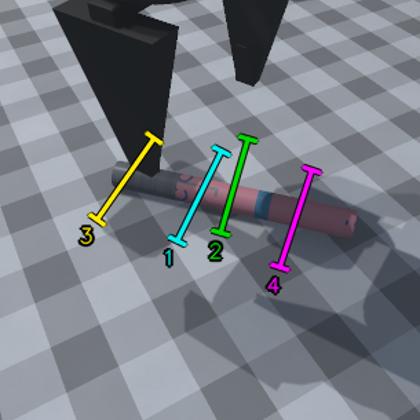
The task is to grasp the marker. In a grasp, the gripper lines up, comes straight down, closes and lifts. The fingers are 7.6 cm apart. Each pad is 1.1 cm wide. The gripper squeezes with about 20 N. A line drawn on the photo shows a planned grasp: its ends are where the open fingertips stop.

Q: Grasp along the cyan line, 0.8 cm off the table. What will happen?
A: It's held firmly, and lifts cleanly.
